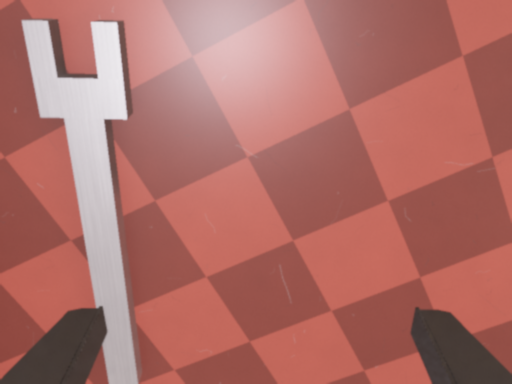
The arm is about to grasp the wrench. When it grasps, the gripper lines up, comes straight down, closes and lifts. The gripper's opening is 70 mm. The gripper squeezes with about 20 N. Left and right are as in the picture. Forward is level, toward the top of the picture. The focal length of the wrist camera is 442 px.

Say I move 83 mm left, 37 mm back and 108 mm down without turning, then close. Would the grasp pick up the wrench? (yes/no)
yes

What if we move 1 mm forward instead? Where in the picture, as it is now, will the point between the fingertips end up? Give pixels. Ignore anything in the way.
(258, 317)

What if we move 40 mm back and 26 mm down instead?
(258, 362)
